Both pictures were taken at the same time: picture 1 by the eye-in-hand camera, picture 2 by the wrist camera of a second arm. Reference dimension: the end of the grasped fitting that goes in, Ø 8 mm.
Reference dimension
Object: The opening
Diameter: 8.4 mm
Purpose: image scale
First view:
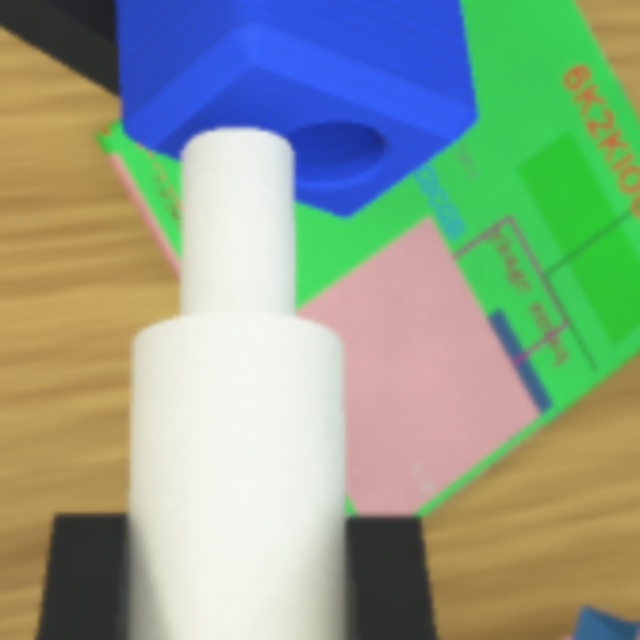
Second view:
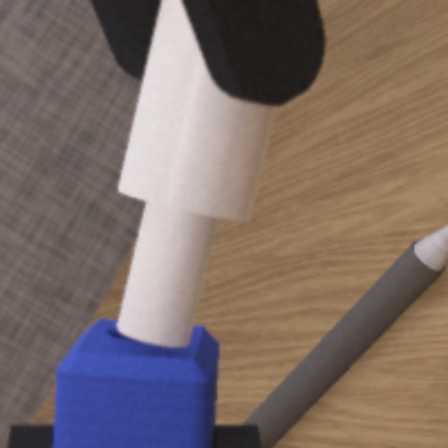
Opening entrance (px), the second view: (146, 333)
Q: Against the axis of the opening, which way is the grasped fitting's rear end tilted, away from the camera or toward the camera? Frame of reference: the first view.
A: Away
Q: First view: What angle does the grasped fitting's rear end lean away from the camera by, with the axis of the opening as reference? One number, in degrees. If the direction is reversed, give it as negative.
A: 10
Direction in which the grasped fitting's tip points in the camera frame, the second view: [-0.23, 0.97, 0.05]
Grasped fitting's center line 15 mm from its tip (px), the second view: (184, 203)
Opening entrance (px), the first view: (329, 156)
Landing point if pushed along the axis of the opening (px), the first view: (236, 135)
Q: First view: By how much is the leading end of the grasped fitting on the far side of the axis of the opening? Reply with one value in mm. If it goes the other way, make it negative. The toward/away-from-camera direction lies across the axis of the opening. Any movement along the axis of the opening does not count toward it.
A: -4.0
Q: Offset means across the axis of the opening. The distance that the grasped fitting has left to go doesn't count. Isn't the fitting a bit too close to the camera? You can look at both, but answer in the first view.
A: Yes
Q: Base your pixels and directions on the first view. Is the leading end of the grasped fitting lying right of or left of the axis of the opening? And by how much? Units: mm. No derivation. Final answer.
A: Left, 6.6 mm
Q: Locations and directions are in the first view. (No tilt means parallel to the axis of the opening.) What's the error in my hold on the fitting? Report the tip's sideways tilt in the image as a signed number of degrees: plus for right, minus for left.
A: 5°
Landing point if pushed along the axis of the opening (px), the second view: (151, 348)
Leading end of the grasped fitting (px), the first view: (237, 149)
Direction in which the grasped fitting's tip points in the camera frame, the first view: [0.01, -0.91, 0.41]
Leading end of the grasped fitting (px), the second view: (152, 337)
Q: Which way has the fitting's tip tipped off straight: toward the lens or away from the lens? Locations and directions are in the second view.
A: Toward the lens, by 2°.
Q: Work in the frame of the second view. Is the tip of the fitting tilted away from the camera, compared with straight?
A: No
